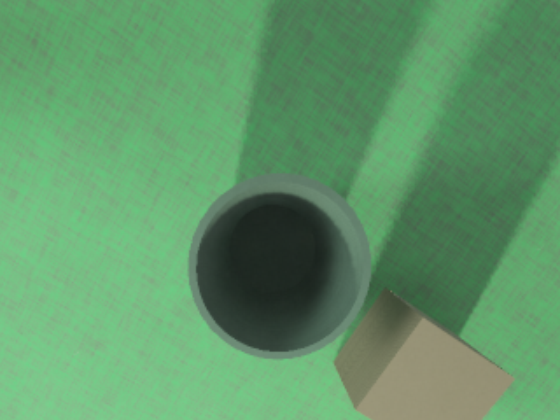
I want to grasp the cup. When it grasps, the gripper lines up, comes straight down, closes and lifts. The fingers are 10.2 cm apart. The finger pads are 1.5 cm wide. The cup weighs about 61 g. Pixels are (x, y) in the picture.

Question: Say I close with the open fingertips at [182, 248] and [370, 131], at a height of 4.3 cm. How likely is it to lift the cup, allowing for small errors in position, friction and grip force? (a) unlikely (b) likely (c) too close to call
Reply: a
